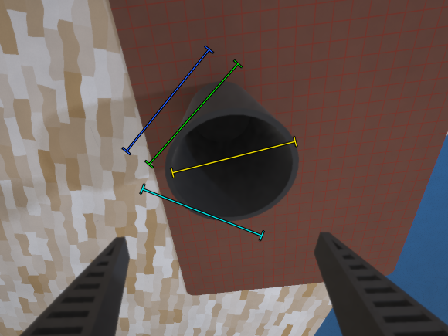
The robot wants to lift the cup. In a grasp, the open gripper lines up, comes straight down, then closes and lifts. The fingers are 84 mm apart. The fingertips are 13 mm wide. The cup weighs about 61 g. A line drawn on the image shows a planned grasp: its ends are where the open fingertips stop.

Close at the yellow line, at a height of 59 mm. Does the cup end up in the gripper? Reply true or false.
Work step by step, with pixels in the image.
Open fingertips: [172, 172] and [295, 141]
Way in: clear.
The fingers overlap it by 27 mm from their tips.
Width at the pads: 76 mm
Once gripped, the pads press on it head-on.
Weight: about 61 g
Center of mass: [225, 136], 7 mm horizontally from the middle of where it's gripped
The pads can hold that.
Answer: true
